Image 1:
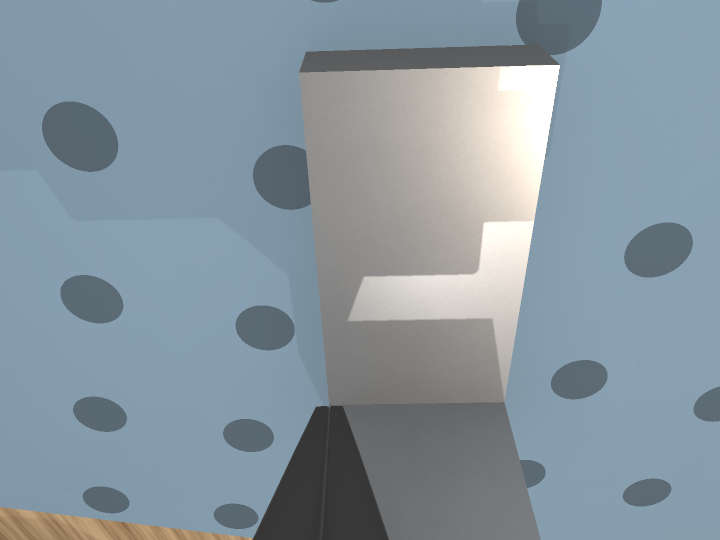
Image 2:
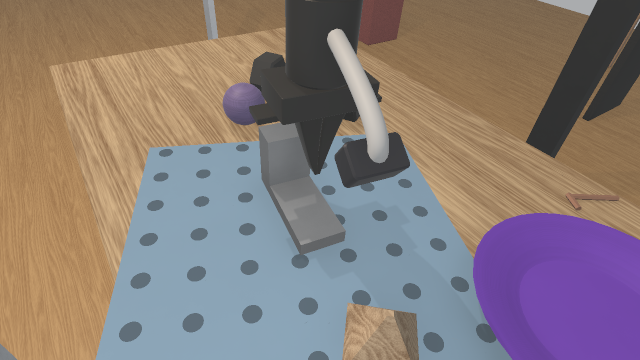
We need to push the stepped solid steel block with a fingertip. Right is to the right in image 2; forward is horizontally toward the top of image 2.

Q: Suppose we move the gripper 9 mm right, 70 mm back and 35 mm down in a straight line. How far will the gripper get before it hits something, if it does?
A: About 49 mm
